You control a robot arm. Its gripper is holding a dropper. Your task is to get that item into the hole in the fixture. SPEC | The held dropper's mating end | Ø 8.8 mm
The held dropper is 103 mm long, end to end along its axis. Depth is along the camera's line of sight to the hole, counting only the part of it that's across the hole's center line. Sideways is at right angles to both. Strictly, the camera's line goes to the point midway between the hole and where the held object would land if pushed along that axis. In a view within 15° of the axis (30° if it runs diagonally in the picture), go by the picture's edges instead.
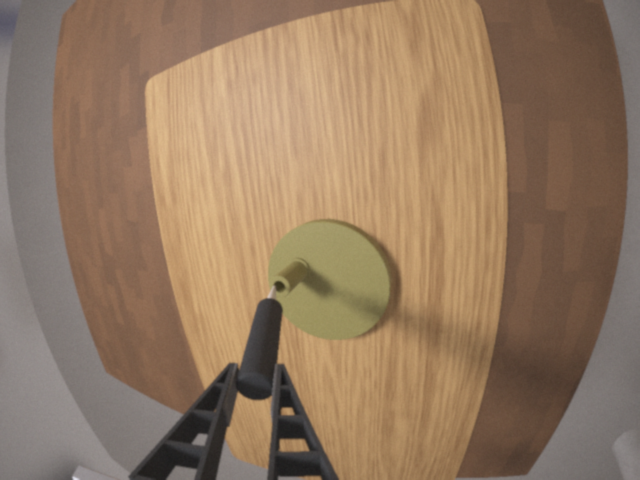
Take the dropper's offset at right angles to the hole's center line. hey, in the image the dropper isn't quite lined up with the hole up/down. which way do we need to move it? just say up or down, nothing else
down

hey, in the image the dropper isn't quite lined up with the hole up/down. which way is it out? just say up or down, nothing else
up

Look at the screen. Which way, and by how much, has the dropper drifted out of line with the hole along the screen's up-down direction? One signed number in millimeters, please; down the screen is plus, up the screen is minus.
-2.3 mm

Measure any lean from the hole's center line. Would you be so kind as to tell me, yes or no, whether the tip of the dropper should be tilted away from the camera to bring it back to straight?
No

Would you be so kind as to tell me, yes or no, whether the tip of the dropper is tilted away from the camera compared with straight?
Yes

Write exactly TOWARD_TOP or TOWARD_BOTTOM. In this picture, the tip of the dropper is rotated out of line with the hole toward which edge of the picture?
TOWARD_TOP

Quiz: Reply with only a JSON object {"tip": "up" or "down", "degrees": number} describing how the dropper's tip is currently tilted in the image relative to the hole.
{"tip": "up", "degrees": 14.6}

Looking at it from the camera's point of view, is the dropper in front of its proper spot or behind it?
front

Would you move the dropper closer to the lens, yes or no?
No
